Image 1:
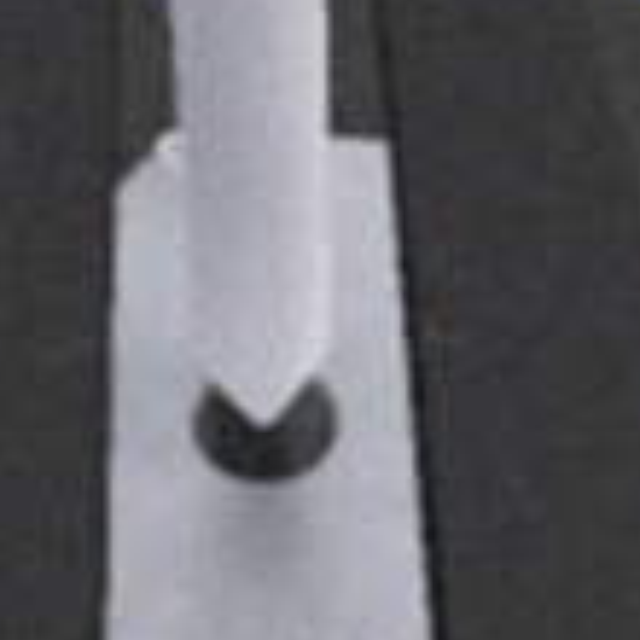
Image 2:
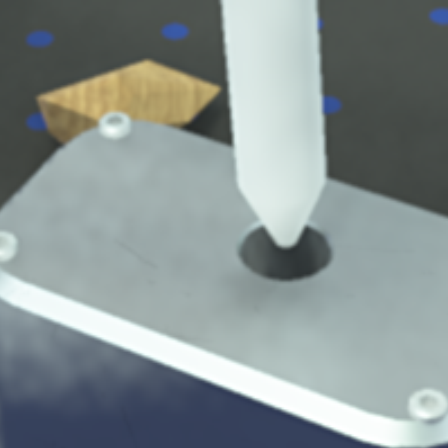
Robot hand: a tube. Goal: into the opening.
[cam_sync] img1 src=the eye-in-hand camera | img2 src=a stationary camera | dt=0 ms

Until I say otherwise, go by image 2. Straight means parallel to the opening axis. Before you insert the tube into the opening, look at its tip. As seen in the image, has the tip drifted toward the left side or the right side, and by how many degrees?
The right side, 4 degrees
